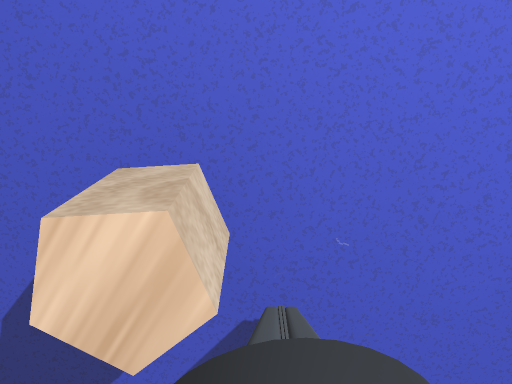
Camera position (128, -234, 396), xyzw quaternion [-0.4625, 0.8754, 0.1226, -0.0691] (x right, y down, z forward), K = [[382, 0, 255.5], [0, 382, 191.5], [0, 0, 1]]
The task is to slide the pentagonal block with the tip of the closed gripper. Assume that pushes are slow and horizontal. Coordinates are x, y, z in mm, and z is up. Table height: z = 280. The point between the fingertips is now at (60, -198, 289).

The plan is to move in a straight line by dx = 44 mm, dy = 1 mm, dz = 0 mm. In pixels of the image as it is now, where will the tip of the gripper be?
(196, 223)

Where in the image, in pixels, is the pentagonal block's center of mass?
(146, 247)

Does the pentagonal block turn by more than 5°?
Yes.
